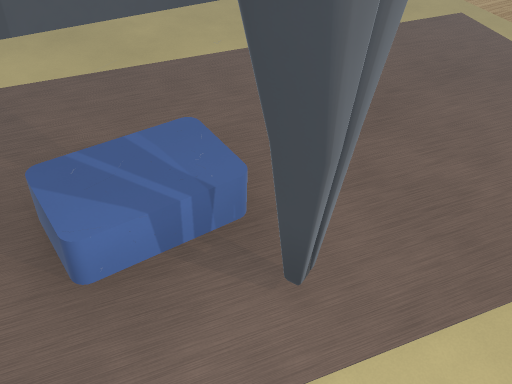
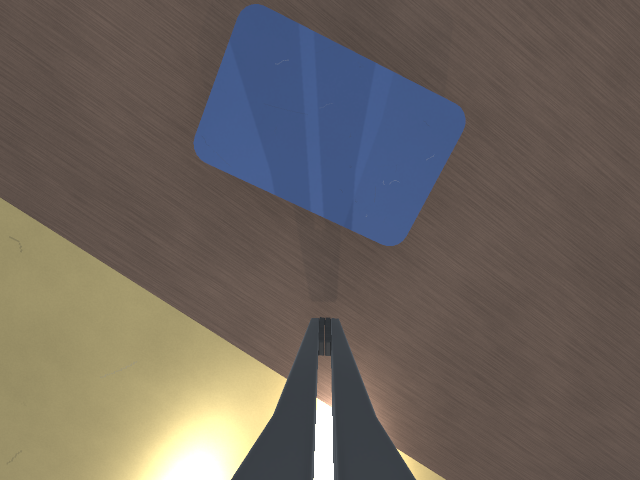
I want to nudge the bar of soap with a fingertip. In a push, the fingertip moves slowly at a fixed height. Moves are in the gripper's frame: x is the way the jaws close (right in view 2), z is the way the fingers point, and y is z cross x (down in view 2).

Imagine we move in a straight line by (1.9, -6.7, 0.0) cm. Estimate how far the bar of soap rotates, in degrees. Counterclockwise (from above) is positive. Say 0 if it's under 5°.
32
